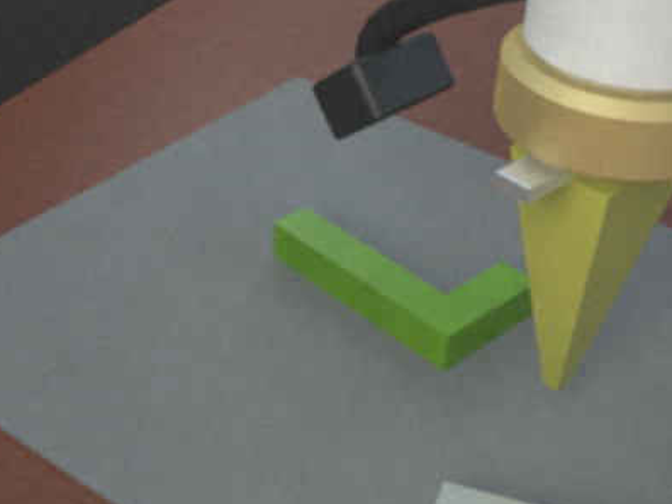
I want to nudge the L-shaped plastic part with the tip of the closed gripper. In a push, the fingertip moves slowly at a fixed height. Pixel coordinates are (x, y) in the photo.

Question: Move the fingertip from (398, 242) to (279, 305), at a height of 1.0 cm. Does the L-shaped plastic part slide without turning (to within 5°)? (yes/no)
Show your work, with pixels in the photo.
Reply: In the photo, it goes mostly left.
The center of mass is at (401, 290).
The push's line passes above the center of mass.
Pushing left, above the center of mass, turns it counterclockwise.
Answer: no
